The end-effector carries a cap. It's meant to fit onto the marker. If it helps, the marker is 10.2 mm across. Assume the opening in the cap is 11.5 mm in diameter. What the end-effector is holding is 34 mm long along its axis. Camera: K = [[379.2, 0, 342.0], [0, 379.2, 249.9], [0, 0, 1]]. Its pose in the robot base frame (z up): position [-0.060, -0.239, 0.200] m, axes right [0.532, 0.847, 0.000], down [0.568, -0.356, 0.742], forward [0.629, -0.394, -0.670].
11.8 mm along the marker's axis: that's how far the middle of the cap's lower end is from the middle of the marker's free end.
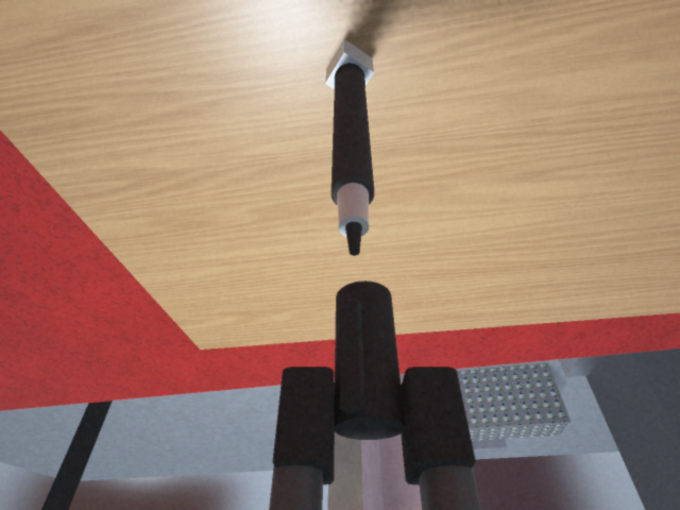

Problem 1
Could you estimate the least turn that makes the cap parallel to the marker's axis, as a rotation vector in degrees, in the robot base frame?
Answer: [0, 0, 0]

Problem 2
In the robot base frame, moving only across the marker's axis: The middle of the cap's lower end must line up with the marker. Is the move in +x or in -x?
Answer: -x

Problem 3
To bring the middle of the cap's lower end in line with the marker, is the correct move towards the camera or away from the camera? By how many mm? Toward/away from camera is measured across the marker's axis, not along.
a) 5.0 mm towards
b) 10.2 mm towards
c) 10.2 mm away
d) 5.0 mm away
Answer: a

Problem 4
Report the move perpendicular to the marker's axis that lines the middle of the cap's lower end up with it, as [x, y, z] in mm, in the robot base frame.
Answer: [-5.4, 0.6, 0.0]

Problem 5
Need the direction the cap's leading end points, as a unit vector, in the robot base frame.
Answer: [0.00, 0.00, -1.00]

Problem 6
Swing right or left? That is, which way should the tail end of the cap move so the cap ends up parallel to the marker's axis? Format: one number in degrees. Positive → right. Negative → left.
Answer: 0
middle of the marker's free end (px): [354, 252]
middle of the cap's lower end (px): [363, 297]
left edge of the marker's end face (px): [349, 252]
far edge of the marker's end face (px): [354, 255]
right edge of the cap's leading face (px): [391, 296]
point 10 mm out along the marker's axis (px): [355, 280]
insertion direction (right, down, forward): [0.00, -0.74, 0.67]
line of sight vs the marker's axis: 48°
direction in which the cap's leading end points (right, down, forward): [0.00, -0.74, 0.67]
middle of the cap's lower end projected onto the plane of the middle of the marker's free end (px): [362, 263]
